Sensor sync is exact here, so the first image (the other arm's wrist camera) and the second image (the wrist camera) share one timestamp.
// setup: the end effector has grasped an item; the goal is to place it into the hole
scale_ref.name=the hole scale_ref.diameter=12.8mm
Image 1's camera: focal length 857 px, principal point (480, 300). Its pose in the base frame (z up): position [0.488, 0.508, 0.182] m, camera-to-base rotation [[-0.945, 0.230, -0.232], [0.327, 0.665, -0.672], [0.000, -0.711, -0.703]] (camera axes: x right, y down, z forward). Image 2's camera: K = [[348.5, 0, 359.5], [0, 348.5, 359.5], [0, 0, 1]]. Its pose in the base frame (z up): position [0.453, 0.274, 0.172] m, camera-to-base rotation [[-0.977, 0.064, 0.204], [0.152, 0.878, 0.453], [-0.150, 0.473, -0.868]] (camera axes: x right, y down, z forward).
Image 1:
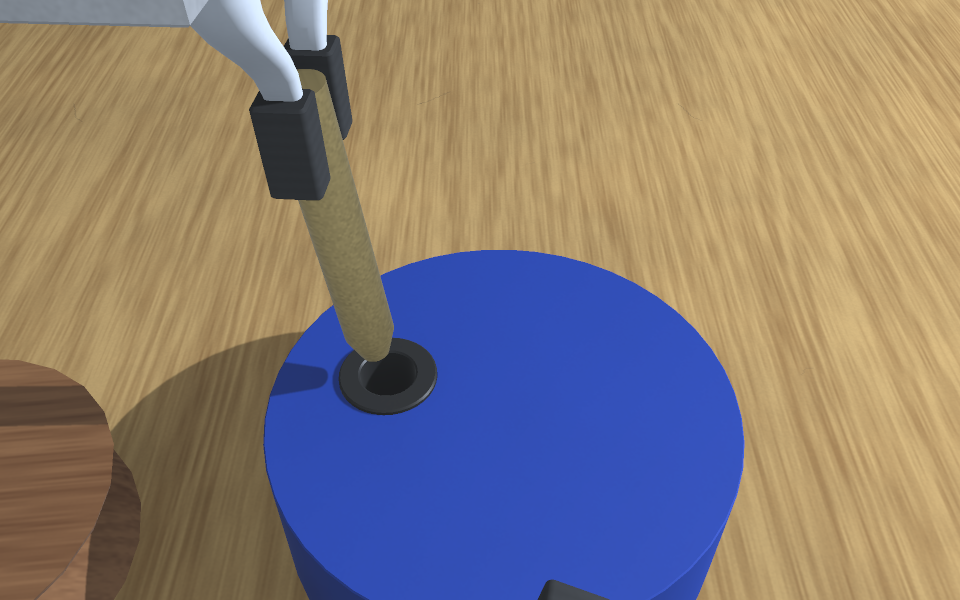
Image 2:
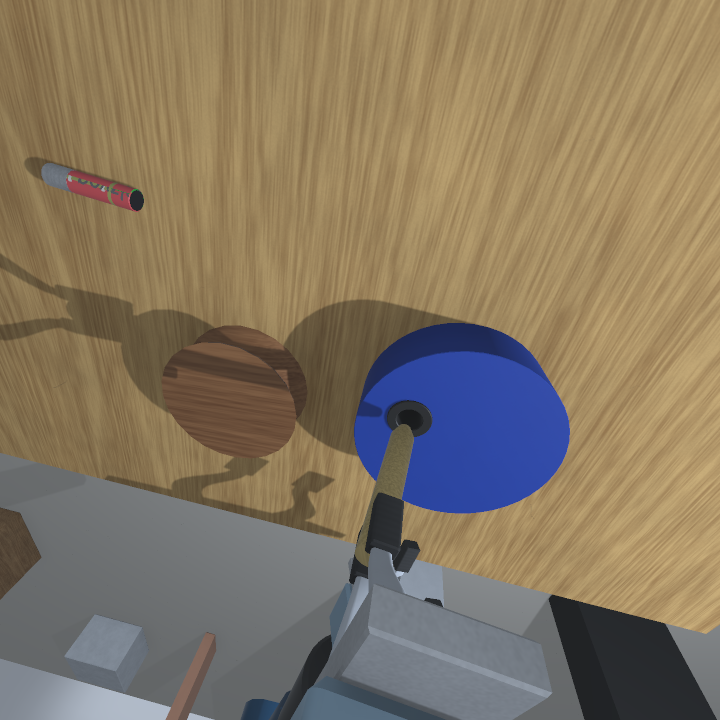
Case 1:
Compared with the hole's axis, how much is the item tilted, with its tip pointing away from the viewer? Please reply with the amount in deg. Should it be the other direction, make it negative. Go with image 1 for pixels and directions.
-2
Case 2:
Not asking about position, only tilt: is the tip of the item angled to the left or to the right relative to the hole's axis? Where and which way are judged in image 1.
right
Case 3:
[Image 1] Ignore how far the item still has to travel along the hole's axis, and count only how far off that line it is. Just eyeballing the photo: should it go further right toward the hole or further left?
It should go further right.
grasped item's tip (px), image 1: (375, 351)
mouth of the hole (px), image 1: (387, 372)
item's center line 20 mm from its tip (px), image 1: (355, 285)
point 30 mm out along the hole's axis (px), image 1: (376, 275)
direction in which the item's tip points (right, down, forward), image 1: [0.12, 0.71, 0.69]
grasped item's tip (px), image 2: (404, 429)
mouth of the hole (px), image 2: (409, 420)
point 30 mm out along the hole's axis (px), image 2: (407, 465)
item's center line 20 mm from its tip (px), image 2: (397, 457)
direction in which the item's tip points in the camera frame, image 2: [0.27, -0.43, 0.86]
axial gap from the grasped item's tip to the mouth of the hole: 7 mm
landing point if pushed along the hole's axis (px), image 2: (405, 419)
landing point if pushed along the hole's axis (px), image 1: (378, 373)
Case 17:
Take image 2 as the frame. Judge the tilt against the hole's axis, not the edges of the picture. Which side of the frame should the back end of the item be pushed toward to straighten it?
Right
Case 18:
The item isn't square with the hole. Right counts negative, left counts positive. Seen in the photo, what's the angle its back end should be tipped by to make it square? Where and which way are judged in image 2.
-7°
